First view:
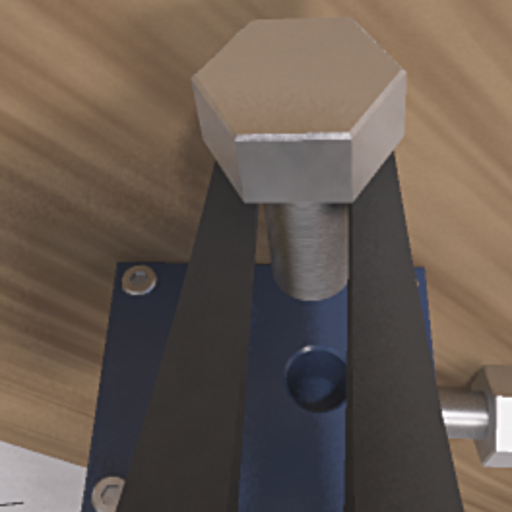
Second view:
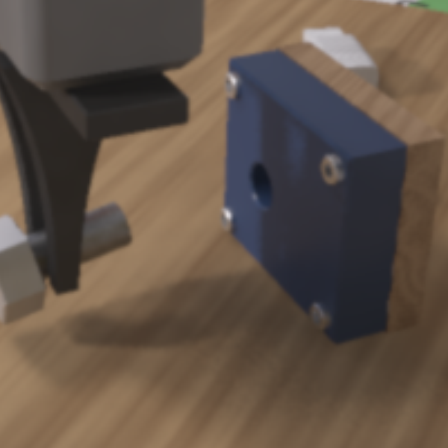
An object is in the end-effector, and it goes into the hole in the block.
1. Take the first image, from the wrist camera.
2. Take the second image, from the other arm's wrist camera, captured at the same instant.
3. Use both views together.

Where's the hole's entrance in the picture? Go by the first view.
[318, 378]
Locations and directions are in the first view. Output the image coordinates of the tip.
[312, 267]
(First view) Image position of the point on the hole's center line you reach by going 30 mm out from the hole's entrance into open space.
[326, 304]
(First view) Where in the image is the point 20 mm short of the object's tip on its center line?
[304, 172]
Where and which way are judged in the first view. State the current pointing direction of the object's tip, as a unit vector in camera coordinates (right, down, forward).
[0.11, 0.69, 0.72]
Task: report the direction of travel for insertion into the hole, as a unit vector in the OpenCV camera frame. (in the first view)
[0.03, 0.58, 0.82]
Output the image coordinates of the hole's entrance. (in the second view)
[260, 185]
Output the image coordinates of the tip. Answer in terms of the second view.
[120, 223]
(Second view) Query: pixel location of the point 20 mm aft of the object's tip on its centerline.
[48, 253]
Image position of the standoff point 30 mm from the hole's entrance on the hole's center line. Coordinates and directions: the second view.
[156, 208]
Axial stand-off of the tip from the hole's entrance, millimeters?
40.6 mm
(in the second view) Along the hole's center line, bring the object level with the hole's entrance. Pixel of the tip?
[264, 191]
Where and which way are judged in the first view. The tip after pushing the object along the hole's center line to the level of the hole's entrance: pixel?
[305, 375]
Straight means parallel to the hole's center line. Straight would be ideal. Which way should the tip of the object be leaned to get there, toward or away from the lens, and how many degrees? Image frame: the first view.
Away from the lens, 8°
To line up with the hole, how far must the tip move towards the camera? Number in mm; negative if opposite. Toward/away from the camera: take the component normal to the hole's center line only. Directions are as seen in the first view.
0.2
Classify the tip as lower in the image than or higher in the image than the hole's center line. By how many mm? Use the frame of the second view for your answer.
1.7 mm lower
